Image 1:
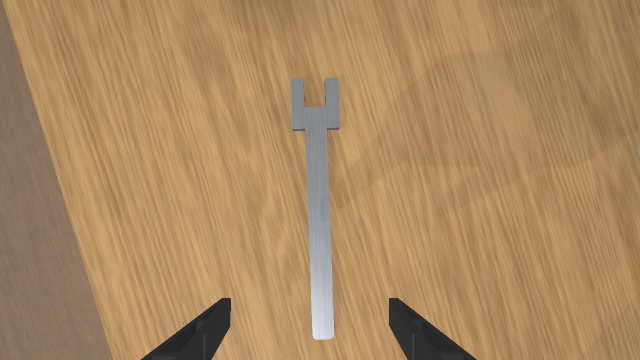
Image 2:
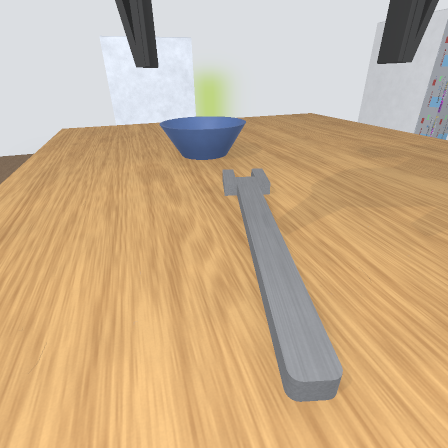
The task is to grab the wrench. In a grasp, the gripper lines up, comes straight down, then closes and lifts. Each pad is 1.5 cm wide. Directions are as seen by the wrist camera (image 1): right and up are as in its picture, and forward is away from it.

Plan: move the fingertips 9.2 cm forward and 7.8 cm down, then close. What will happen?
The fingers miss it, and close on air.
